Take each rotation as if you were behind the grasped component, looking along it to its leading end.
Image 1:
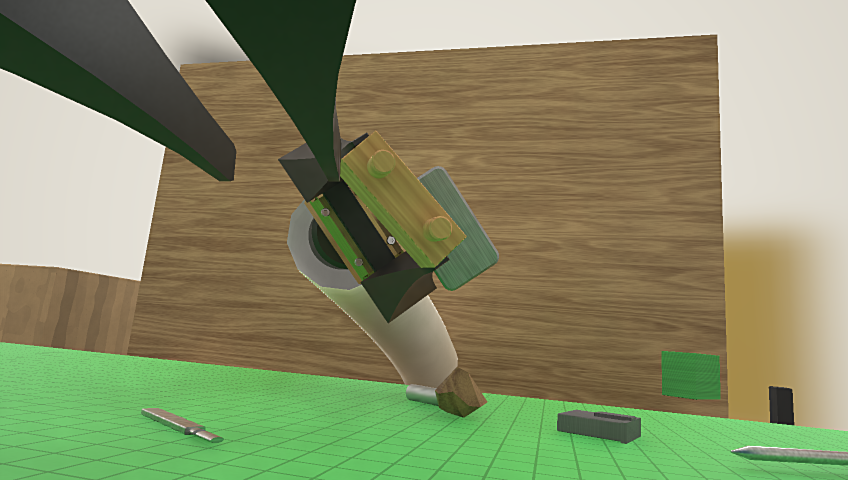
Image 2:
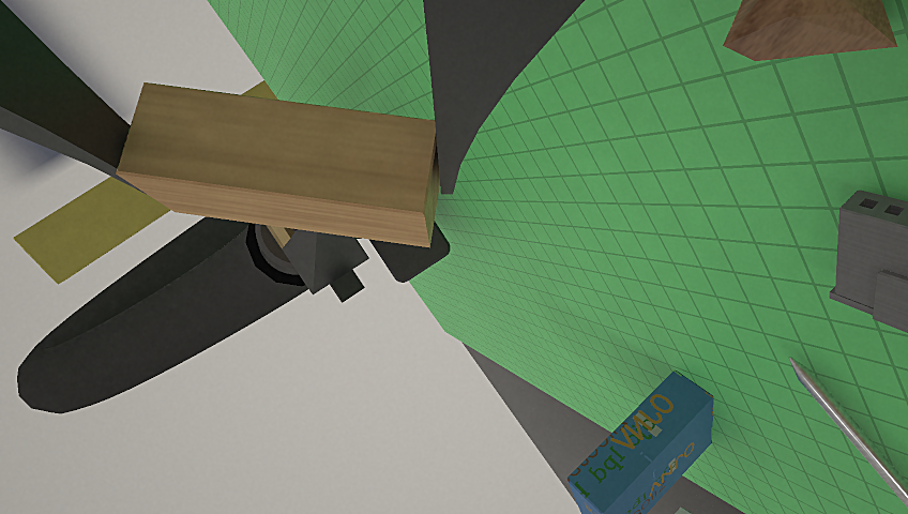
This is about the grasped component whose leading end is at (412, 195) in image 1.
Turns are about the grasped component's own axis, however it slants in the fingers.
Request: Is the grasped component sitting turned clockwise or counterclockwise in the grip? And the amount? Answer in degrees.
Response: clockwise, 8 deg
